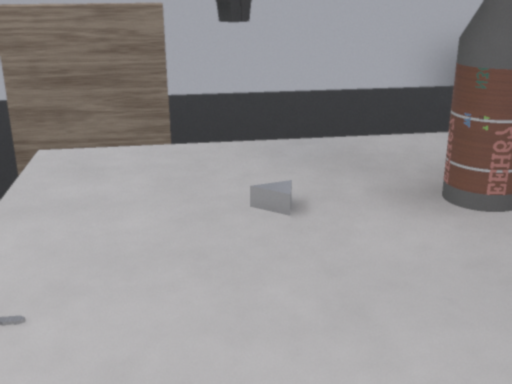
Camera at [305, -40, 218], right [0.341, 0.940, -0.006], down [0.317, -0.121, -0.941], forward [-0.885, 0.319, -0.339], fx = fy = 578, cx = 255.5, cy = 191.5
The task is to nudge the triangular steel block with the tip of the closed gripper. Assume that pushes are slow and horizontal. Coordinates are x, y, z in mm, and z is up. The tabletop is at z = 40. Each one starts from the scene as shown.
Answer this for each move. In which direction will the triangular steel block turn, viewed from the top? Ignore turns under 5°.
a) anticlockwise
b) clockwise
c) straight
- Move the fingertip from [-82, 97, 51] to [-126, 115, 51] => b
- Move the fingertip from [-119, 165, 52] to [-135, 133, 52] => a
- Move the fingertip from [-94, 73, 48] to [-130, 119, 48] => b
